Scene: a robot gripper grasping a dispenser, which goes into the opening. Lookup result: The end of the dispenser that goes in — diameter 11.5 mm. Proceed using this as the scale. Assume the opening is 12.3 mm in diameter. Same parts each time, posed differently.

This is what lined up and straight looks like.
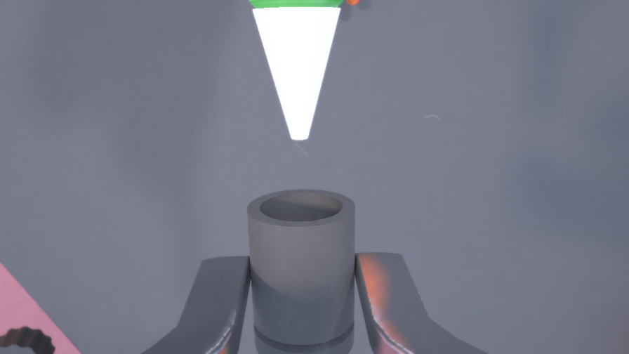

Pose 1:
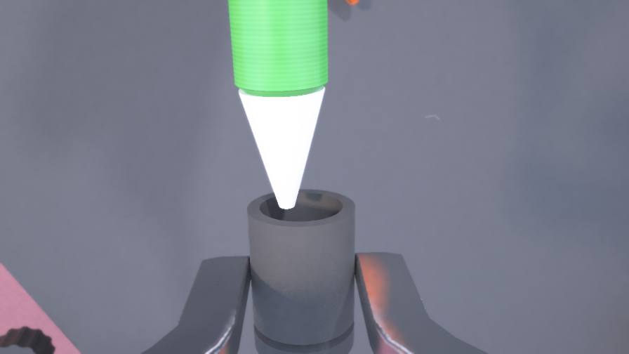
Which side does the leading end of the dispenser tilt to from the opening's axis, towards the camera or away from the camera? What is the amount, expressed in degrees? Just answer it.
away, 5°
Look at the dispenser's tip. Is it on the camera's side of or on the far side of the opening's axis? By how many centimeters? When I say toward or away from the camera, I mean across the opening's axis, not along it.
camera's side, 0.03 cm
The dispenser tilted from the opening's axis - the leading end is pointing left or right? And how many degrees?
0°
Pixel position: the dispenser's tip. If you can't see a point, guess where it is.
(287, 205)
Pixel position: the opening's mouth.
(301, 206)
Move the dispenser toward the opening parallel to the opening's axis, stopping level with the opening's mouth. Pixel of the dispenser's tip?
(287, 207)

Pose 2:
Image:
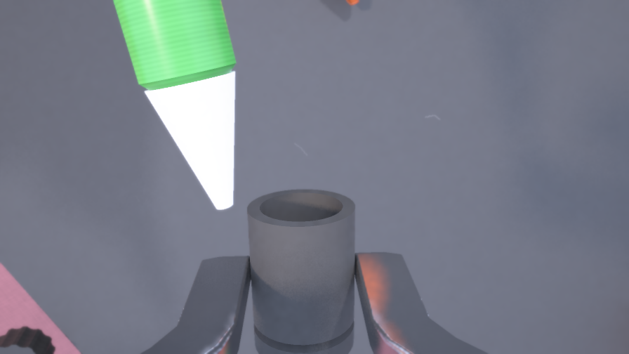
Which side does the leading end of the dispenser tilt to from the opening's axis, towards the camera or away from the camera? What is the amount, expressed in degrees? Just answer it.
towards, 1°
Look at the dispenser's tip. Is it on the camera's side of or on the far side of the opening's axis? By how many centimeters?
camera's side, 0.37 cm
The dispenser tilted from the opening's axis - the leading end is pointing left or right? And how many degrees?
right, 11°
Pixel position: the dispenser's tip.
(224, 205)
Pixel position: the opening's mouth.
(301, 206)
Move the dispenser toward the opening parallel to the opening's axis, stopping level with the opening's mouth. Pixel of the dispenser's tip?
(225, 219)

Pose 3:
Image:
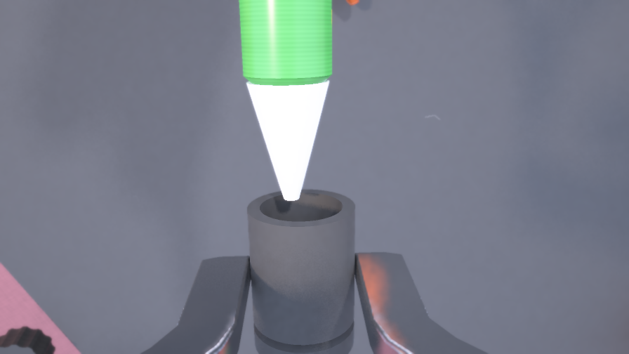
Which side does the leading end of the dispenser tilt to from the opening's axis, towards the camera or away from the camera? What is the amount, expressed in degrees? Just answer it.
0°
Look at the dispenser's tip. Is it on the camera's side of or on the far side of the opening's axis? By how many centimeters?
far side, 0.13 cm
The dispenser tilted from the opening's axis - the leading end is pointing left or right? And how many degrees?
0°
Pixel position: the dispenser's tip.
(291, 198)
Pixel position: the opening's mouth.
(301, 206)
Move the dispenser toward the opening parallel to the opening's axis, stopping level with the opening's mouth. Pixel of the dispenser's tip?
(291, 203)

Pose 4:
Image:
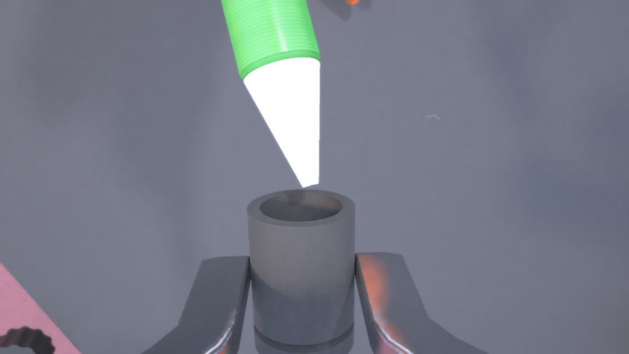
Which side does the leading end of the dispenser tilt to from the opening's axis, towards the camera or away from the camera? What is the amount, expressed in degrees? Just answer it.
towards, 22°
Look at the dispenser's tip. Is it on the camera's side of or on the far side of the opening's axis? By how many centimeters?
camera's side, 0.02 cm
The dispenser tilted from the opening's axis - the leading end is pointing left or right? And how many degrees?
right, 13°
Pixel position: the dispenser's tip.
(310, 185)
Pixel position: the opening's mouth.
(301, 206)
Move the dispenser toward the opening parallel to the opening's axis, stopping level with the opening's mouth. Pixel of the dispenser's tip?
(311, 206)

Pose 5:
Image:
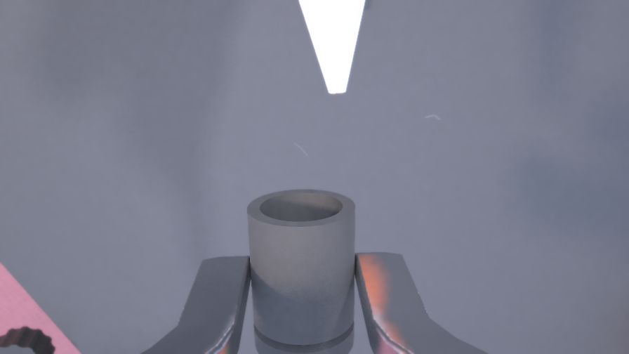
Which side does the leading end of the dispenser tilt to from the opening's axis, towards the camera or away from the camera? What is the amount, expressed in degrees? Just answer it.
towards, 2°
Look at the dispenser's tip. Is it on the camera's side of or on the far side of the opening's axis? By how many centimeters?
far side, 0.17 cm
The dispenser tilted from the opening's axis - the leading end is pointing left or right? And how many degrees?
right, 3°
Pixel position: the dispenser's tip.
(337, 92)
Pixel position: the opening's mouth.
(301, 206)
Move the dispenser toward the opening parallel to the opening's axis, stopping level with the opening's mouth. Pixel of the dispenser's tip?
(337, 201)

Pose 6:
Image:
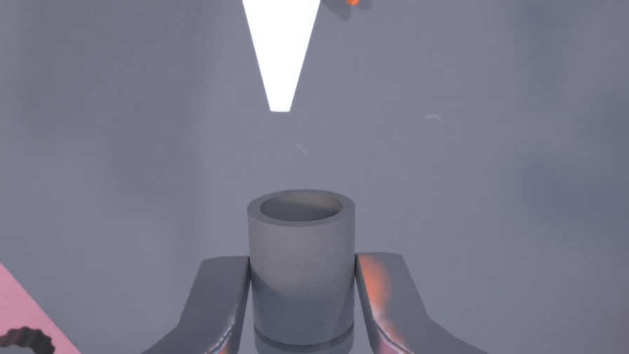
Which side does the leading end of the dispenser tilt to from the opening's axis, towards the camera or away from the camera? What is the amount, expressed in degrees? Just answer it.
towards, 14°
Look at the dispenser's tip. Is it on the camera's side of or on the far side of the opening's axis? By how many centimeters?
camera's side, 0.57 cm
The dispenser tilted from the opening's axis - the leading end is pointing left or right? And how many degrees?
left, 2°
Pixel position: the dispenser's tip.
(280, 110)
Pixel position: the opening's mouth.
(301, 206)
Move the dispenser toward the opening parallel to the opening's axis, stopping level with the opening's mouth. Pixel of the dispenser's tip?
(283, 221)

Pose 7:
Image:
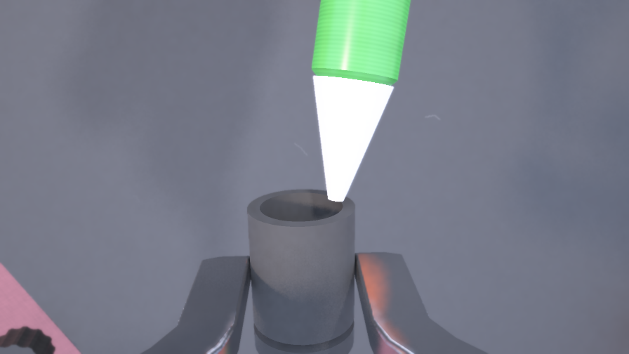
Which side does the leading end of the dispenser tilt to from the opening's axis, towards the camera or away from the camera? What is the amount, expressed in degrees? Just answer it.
towards, 9°
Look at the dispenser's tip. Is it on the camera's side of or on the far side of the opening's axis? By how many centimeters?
far side, 0.01 cm
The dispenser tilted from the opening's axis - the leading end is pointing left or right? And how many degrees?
left, 9°
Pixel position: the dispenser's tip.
(335, 199)
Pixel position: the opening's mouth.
(301, 206)
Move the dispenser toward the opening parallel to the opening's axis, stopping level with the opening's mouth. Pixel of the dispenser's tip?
(335, 205)
